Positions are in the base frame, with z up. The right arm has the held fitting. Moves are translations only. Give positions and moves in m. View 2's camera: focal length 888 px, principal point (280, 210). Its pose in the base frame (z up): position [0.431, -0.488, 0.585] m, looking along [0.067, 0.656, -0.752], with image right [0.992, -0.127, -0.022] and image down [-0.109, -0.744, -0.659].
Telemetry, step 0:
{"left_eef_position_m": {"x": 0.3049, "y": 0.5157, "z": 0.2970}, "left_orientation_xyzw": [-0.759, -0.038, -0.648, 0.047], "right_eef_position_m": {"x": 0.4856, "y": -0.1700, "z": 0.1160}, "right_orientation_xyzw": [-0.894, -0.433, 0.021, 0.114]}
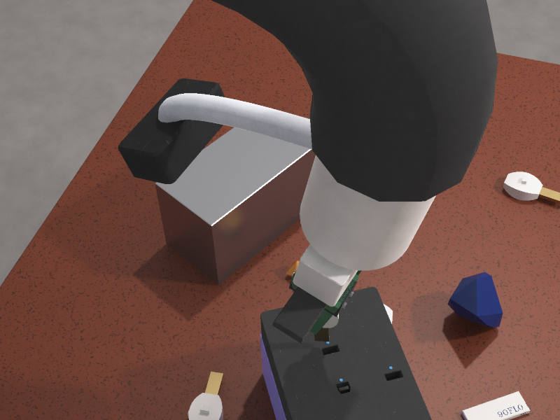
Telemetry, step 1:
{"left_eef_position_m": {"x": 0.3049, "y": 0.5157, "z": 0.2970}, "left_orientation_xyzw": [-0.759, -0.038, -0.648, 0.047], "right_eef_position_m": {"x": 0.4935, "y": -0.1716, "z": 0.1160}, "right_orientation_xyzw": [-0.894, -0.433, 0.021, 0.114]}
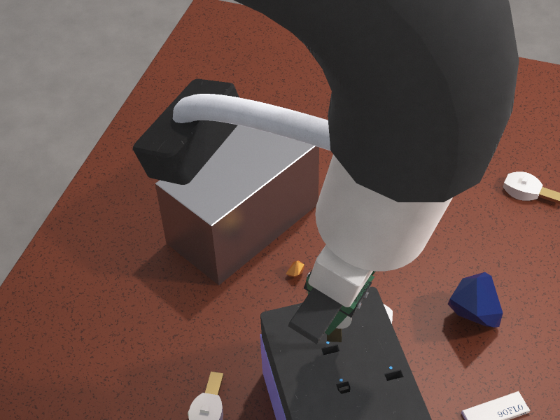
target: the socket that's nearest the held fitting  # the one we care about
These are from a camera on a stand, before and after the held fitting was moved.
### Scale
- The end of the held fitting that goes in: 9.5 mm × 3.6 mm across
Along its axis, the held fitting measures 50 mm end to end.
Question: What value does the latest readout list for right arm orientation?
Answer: [-0.894, -0.433, 0.021, 0.114]
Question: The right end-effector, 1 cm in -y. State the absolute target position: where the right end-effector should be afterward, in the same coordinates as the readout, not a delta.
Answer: {"x": 0.4935, "y": -0.1816, "z": 0.1160}
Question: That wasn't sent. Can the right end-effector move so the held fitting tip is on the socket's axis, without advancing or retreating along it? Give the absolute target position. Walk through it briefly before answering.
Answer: Now at {"x": 0.4935, "y": -0.1716, "z": 0.1160}
Move by {"x": -0.0031, "y": -0.0028, "z": 0.0000}
x: 0.4935 - 0.0031 = 0.4904
y: -0.1716 - 0.0028 = -0.1744
z: 0.1160 + 0.0000 = 0.1160
Answer: {"x": 0.4904, "y": -0.1744, "z": 0.1160}
